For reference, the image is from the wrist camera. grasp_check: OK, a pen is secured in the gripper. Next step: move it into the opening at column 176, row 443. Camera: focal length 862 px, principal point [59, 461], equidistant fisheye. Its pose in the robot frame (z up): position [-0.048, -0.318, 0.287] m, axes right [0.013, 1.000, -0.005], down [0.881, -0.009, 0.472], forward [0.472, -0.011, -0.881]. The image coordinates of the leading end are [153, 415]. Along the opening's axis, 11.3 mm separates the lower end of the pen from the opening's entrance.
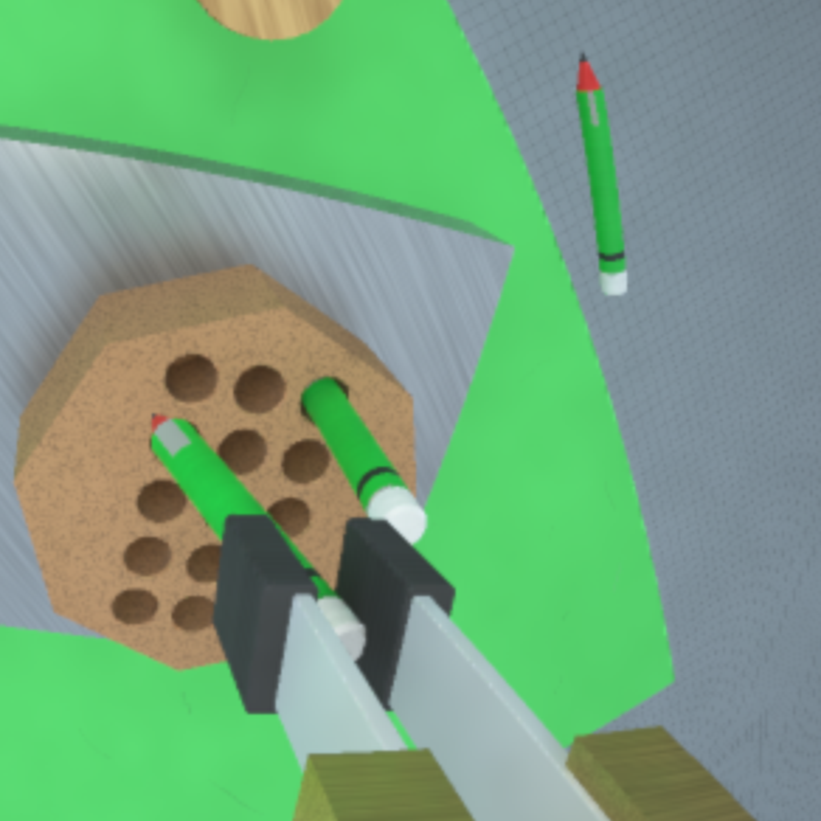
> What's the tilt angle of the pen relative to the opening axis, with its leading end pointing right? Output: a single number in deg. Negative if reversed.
-14
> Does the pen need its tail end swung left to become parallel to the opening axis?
yes
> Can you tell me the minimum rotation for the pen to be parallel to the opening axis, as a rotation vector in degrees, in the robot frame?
[15, -1, 0]
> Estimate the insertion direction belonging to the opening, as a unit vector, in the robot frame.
[0.00, 0.00, -1.00]
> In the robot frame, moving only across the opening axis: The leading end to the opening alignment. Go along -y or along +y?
+y
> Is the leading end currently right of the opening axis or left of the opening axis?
left
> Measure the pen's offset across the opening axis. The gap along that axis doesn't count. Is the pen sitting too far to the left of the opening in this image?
Yes
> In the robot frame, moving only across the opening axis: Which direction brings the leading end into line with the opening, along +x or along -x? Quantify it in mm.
14 mm +x
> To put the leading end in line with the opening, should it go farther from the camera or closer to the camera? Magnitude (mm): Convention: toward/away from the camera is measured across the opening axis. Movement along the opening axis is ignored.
15 mm farther
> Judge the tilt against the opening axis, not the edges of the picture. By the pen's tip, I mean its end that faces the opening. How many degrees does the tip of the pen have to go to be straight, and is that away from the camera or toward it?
5°, away from the camera
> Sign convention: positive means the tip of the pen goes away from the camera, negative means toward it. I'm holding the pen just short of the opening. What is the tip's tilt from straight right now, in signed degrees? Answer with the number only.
-5
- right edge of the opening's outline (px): [201, 437]
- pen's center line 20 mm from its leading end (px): [182, 451]
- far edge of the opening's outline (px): [181, 465]
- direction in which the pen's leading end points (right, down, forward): [-0.26, -0.47, 0.85]
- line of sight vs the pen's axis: 33°
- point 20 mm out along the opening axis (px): [185, 479]
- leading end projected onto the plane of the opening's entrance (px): [149, 397]
